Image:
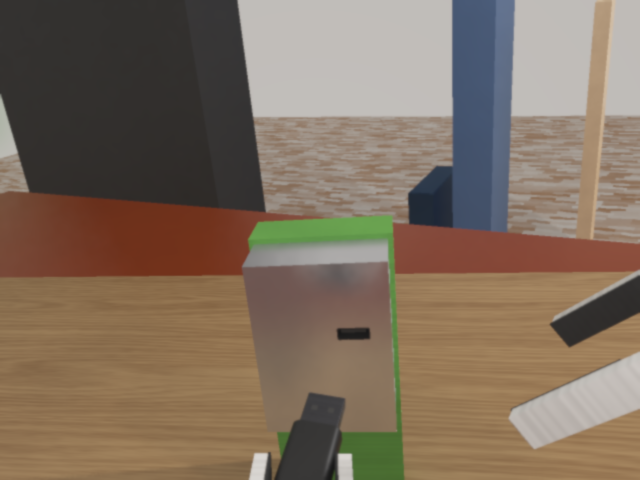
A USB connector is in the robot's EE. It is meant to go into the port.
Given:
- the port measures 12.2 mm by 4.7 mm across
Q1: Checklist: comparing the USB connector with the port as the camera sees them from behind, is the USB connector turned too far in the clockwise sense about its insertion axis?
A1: Yes

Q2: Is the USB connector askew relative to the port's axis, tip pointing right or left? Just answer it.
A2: right

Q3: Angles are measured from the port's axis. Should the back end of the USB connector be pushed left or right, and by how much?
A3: Right, 8°

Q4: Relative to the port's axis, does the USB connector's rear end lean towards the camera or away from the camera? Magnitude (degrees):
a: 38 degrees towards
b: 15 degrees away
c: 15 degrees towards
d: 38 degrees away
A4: b

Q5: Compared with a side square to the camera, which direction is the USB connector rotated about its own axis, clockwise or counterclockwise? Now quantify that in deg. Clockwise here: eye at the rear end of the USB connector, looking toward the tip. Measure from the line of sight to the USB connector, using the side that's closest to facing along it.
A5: counterclockwise, 14 degrees

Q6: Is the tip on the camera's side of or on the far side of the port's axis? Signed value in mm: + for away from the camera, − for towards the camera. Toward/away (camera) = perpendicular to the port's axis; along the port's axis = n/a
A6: 0
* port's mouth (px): [353, 333]
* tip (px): [327, 399]
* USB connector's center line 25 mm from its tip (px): [306, 468]
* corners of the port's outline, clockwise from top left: [337, 328], [369, 328], [369, 338], [338, 339]
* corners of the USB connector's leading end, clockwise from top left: [308, 391], [345, 397], [345, 406], [309, 400]
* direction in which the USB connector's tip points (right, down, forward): [0.25, -0.58, 0.77]
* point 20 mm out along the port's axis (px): [350, 363]
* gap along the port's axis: 42 mm
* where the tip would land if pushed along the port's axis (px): [337, 330]
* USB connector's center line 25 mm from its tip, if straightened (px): [319, 455]
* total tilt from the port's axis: 16 degrees
